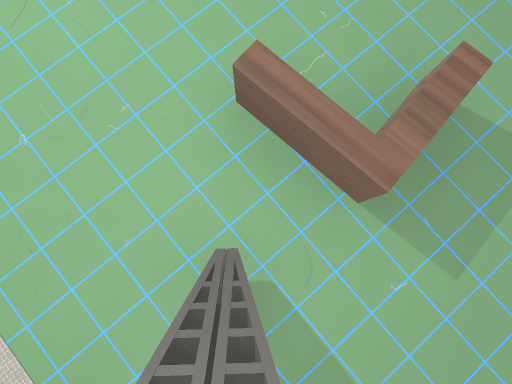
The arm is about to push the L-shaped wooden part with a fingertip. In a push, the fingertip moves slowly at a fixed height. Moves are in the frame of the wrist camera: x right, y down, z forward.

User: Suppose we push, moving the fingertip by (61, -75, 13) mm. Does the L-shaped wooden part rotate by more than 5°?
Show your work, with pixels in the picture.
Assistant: The push goes from (227, 261) to (360, 94).
In the picture, it goes mostly up.
The center of mass is at (355, 123). Projected to the push's height, it's at (351, 128).
The push's line passes left of the center of mass.
Pushing up, left of the center of mass, turns it clockwise.
Answer: Yes.

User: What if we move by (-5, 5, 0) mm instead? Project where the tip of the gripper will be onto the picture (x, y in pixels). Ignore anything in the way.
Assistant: (215, 272)

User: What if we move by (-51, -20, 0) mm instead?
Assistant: (107, 213)
